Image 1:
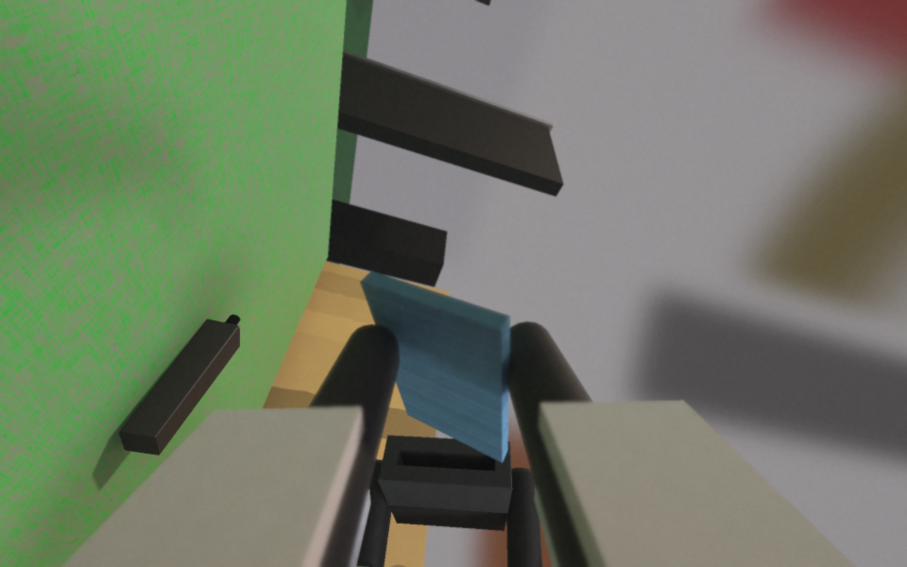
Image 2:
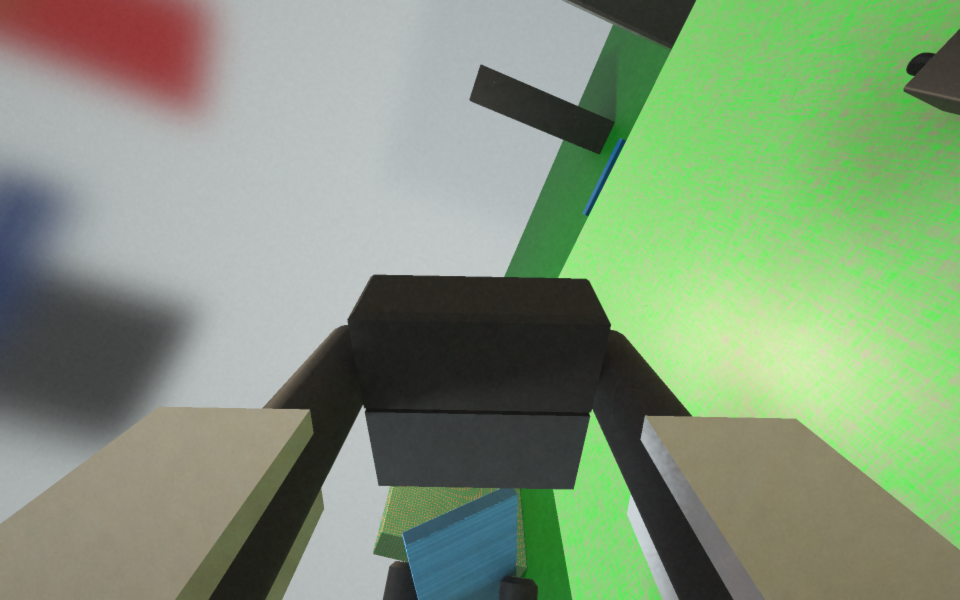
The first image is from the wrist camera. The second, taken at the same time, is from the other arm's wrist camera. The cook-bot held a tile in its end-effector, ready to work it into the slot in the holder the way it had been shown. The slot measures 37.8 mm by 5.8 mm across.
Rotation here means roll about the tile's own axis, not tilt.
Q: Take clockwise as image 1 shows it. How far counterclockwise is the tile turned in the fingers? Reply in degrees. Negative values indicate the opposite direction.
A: -30.1
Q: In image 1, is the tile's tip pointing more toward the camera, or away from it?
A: away
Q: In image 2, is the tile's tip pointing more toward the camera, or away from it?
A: toward
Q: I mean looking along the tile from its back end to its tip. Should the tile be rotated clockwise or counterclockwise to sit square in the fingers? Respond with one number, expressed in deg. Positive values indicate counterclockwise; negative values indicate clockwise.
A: 30.1
